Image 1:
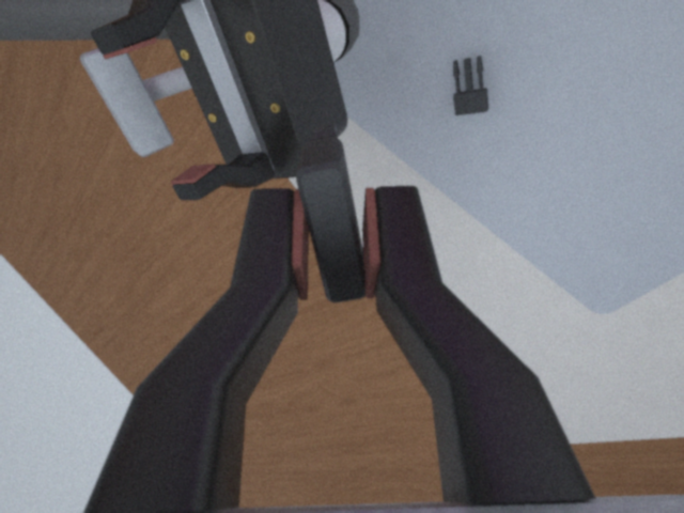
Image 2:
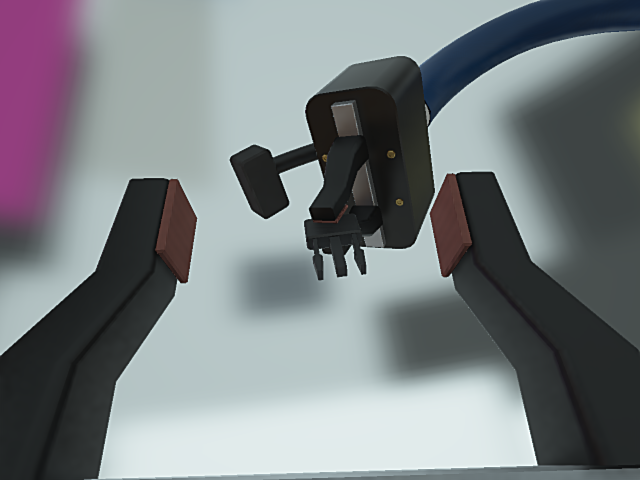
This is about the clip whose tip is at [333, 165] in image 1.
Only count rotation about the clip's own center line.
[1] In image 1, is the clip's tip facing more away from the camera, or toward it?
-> Away

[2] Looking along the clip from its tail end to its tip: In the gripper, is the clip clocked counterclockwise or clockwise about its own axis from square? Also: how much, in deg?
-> Counterclockwise, 10 degrees
